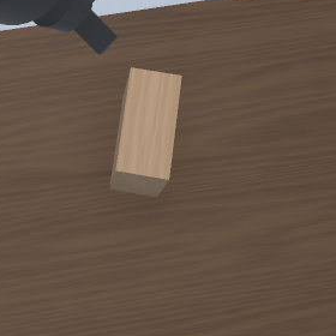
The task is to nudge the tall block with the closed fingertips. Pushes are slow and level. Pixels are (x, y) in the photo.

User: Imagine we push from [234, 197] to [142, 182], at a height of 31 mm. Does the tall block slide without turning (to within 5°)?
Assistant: No
